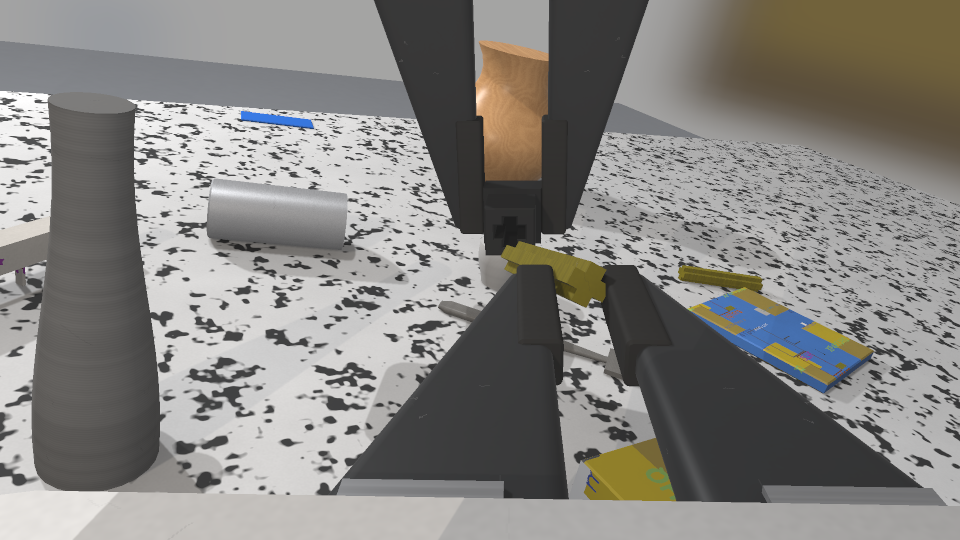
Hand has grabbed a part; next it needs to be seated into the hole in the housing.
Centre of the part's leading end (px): (517, 258)
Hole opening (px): (509, 232)
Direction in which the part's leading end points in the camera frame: [-0.23, -0.11, 0.97]
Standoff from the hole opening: 0.0100 m
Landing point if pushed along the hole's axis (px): (518, 245)
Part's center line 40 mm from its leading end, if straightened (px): (509, 328)
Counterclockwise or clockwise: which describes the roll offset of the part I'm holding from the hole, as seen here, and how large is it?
Clockwise, 31.2°.
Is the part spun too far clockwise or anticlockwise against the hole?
clockwise
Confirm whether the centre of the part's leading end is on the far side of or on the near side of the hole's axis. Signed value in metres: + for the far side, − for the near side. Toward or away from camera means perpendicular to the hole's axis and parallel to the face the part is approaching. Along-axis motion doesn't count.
+0.0031
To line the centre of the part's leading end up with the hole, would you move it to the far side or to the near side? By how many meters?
Near side, 0.0031 m
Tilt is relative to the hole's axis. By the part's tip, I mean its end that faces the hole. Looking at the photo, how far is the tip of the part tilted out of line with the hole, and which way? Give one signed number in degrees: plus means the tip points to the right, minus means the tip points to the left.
-16.3°
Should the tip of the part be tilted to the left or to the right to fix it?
The tip should be tilted to the right.
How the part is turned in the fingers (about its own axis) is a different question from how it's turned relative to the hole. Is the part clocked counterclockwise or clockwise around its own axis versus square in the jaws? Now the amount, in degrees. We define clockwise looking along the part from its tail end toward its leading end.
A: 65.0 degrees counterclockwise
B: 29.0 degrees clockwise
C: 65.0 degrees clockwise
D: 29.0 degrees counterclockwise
B
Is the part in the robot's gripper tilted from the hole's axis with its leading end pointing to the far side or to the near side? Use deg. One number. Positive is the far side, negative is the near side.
+16.3
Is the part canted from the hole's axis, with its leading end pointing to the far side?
Yes
